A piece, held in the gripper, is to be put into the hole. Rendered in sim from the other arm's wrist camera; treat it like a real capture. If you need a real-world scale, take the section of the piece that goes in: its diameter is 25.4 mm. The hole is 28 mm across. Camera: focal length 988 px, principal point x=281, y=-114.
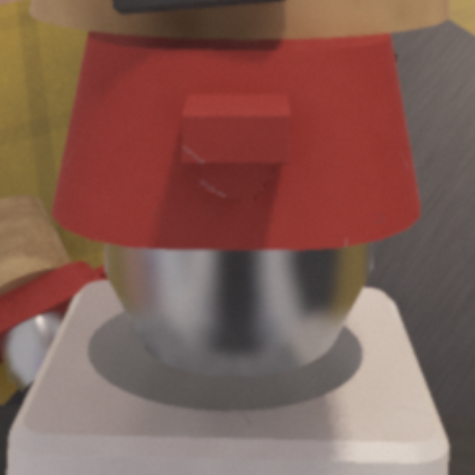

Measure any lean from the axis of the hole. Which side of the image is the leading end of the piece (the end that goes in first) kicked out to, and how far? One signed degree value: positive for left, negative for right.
-2°
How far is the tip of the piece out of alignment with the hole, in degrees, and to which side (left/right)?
2 degrees, right
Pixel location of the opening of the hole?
x=226, y=344
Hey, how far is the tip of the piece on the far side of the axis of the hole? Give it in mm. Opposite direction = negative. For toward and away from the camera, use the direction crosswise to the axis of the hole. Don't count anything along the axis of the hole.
-6.8
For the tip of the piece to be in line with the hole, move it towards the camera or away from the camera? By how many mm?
Away, 6.8 mm
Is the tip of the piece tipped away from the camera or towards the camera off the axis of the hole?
Away
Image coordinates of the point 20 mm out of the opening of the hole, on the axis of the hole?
x=234, y=147
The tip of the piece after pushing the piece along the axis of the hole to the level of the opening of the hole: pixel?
x=236, y=375
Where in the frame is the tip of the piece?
x=238, y=328
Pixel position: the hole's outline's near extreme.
x=222, y=411
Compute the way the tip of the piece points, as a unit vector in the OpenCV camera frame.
[-0.01, 1.00, -0.01]
